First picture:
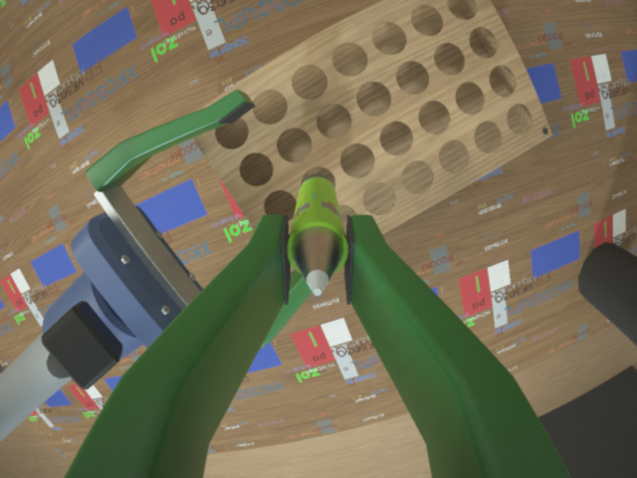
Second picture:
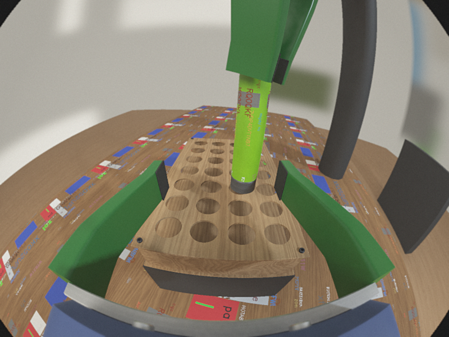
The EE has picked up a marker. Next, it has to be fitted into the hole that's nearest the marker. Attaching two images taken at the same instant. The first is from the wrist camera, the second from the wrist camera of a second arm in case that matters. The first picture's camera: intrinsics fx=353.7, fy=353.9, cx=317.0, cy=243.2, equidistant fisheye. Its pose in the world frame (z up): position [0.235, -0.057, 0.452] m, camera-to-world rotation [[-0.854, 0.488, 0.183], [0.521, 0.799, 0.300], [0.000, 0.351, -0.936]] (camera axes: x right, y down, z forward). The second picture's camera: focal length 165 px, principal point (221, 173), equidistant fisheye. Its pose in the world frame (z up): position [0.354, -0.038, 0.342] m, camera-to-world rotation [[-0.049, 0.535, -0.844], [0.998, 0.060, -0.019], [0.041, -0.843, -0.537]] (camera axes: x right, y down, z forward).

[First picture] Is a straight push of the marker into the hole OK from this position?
Yes. It's lined up and straight, so slide it straight in.
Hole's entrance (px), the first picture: (318, 183)
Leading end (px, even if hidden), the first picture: (317, 190)
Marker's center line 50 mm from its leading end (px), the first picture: (317, 217)
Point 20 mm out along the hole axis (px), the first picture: (318, 190)
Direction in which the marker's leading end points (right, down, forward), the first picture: [0.00, -0.36, 0.93]
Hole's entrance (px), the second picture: (240, 207)
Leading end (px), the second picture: (242, 187)
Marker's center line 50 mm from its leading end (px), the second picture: (251, 120)
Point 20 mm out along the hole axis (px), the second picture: (243, 188)
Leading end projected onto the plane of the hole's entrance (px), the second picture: (239, 207)
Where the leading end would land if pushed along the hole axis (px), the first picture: (317, 182)
